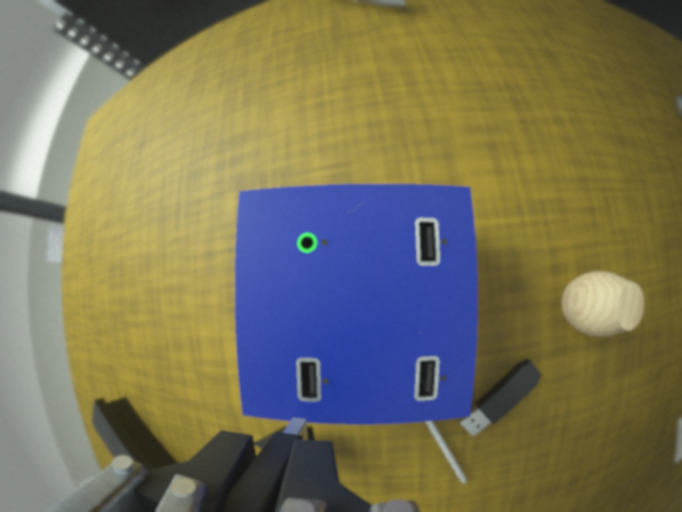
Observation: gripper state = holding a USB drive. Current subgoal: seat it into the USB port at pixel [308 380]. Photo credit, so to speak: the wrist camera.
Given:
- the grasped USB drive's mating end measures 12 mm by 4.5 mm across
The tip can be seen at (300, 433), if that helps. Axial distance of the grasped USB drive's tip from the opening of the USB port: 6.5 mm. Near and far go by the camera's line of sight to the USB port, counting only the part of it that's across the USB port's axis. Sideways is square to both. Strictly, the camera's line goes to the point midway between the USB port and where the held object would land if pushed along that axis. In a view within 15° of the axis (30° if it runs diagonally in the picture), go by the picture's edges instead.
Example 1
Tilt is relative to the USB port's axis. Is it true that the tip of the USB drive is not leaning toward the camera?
No
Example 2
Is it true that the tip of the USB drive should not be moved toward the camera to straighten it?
Yes
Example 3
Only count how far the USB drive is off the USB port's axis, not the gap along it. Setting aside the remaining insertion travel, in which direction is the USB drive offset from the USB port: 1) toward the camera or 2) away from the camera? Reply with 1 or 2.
2
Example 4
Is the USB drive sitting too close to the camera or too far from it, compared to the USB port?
Too far
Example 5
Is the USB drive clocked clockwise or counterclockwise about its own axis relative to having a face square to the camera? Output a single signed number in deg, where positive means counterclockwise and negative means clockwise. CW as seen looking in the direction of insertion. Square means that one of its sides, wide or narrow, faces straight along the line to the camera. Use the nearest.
+24
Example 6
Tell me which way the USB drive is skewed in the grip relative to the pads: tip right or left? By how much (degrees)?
right, 6 degrees
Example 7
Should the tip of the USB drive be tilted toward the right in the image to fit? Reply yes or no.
no
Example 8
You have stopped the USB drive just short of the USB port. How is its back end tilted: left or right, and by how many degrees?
Left, 2°
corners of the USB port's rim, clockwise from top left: (300, 361), (316, 361), (317, 398), (301, 397)
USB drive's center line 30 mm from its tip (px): (267, 495)
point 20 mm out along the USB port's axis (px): (294, 406)
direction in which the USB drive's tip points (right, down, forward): [0.10, 0.06, 0.99]
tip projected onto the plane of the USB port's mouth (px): (304, 424)
